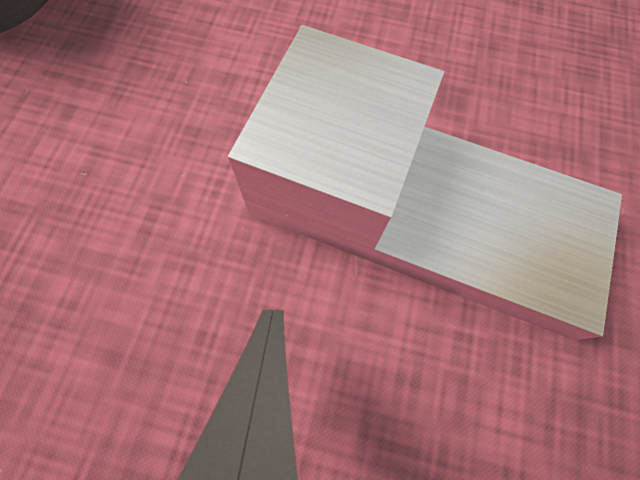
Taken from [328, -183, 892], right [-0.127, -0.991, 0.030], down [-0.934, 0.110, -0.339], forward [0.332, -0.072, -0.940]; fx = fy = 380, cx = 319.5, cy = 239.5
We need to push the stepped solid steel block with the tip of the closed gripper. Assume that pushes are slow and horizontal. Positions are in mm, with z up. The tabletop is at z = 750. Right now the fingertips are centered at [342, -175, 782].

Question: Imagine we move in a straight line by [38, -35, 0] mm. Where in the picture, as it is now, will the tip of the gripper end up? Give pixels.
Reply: [371, 195]

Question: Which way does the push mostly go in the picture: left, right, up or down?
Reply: up

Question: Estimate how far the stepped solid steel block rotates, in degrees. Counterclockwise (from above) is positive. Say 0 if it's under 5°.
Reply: 0

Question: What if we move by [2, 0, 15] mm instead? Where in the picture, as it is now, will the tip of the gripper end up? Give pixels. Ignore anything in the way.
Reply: [268, 311]
